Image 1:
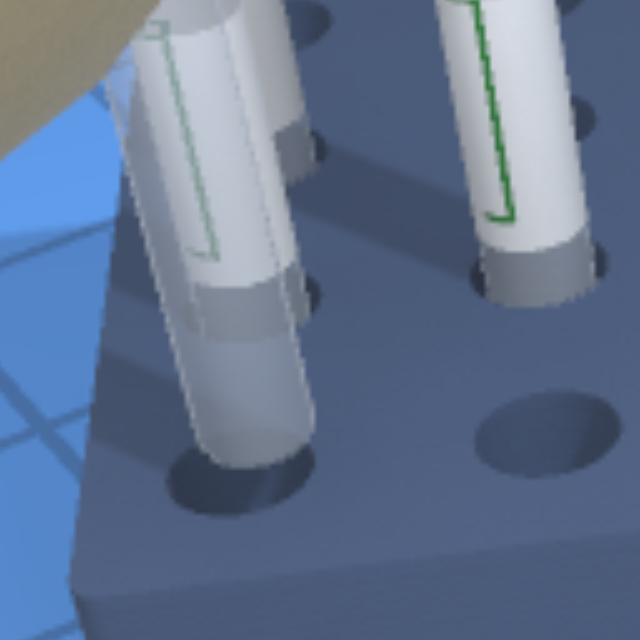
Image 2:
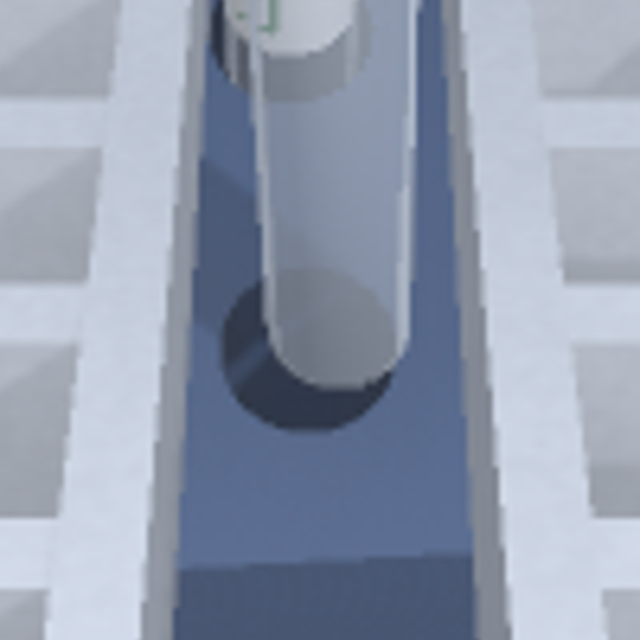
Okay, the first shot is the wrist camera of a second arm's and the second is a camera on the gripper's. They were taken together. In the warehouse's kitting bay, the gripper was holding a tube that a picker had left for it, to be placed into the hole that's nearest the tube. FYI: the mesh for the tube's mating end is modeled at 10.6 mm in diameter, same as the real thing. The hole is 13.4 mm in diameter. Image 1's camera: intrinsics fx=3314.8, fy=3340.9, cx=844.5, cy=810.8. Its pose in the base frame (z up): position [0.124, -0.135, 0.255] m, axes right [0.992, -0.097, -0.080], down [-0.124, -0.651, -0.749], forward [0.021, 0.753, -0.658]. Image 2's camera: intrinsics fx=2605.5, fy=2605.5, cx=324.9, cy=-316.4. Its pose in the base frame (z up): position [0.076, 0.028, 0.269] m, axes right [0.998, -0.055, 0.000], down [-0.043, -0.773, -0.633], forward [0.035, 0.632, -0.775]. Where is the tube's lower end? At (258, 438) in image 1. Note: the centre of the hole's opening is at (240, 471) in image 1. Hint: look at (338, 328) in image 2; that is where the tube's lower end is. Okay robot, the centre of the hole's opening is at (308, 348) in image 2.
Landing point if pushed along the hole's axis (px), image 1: (265, 469)
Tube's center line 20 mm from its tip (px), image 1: (209, 239)
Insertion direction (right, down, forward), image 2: [0.00, 0.63, 0.77]
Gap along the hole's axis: 3.3 mm
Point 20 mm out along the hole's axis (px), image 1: (193, 279)
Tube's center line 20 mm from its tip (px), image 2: (336, 190)
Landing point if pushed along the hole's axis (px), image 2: (338, 348)
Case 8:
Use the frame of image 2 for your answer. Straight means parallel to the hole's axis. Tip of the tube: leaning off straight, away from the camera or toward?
Toward
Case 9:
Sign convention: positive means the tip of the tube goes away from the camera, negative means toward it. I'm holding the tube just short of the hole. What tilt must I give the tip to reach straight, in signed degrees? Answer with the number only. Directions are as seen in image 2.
2
